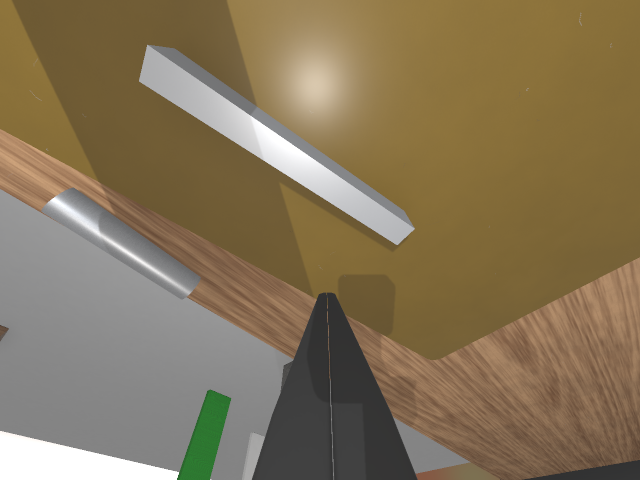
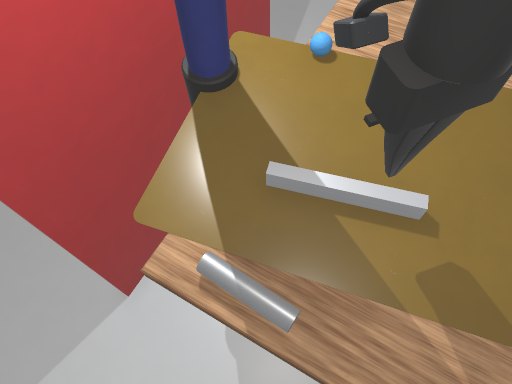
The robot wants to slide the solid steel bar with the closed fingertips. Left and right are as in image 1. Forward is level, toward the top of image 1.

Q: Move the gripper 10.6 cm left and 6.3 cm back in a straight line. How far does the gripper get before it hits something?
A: All the way
